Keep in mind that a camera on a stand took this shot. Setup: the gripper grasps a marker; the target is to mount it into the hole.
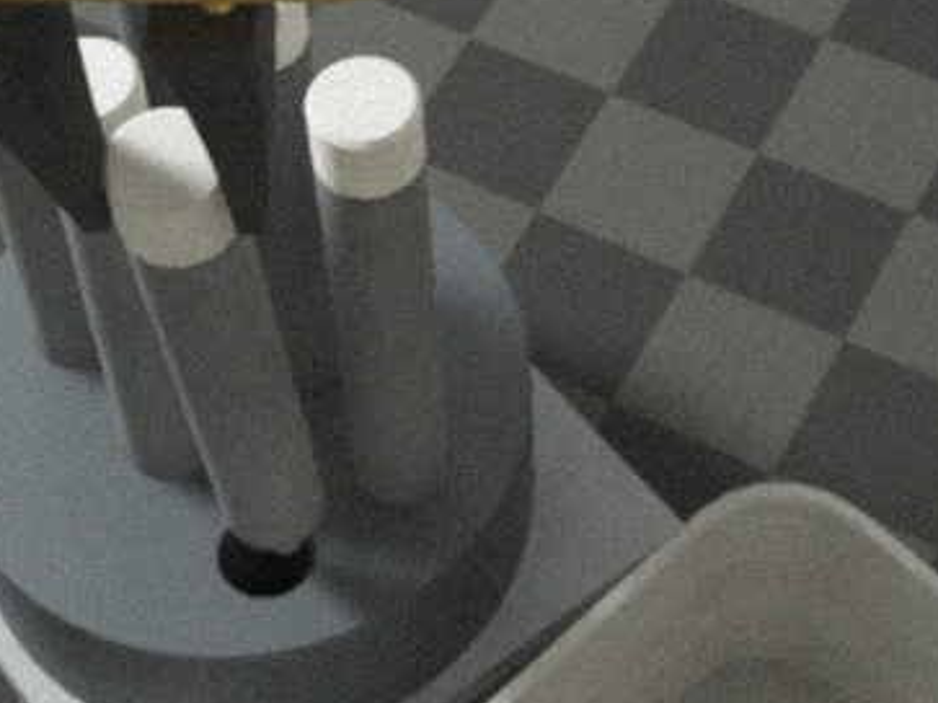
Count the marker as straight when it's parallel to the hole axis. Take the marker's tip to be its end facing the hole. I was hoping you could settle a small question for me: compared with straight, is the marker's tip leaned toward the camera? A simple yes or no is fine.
No

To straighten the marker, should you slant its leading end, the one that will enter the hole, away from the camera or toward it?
toward

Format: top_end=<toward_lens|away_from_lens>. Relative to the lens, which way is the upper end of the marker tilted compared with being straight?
top_end=toward_lens

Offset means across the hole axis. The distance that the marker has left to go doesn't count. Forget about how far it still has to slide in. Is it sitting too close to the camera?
Yes

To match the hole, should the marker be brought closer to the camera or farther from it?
Farther

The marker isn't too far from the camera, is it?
No, it isn't.

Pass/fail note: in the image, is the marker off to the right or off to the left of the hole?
Off to the right

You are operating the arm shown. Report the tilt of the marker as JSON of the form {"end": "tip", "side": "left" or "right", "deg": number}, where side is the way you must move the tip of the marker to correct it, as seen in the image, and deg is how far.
{"end": "tip", "side": "left", "deg": 2.8}

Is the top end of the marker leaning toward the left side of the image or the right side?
Left side
